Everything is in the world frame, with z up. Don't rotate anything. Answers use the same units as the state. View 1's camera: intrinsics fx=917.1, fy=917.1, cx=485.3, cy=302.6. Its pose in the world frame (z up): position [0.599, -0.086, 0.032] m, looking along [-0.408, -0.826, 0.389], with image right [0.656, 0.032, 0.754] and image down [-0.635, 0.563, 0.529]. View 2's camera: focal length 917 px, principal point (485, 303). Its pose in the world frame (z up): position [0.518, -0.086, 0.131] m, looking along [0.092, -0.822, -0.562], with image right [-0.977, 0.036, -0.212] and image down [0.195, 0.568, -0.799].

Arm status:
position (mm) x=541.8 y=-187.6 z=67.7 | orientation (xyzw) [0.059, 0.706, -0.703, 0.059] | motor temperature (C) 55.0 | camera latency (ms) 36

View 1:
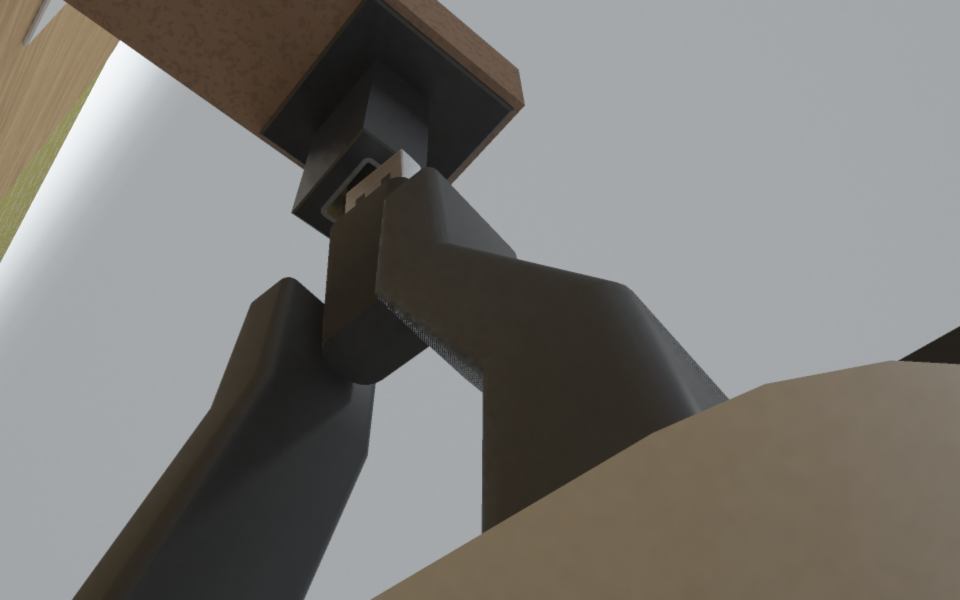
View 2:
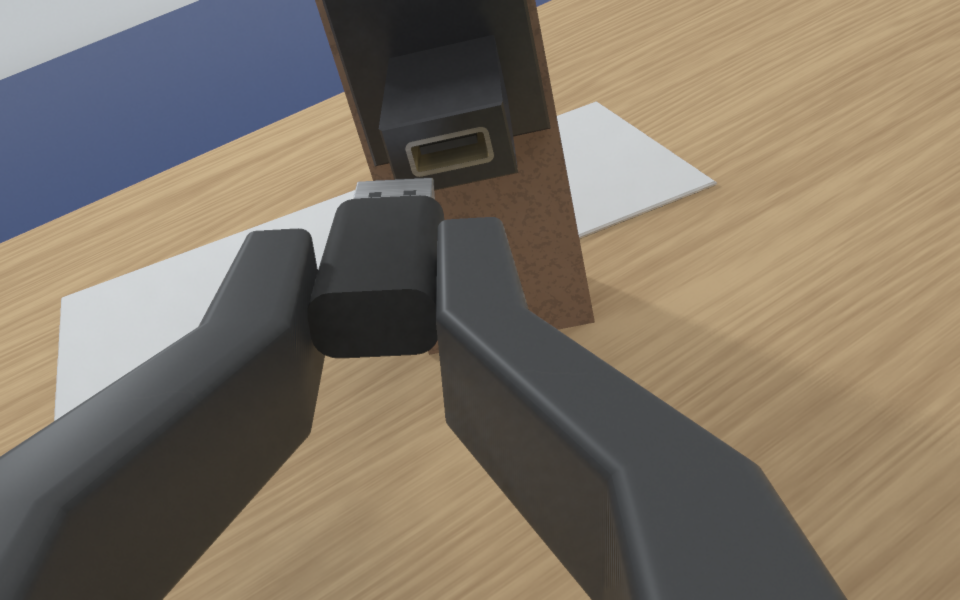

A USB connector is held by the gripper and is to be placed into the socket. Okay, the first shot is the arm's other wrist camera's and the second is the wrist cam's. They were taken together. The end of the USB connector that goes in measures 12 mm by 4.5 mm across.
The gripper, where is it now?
x=541.8 y=-187.6 z=67.7

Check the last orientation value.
[0.059, 0.706, -0.703, 0.059]

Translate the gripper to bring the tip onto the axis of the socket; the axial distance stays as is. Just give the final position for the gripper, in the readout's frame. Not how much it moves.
x=532.9 y=-187.6 z=68.4
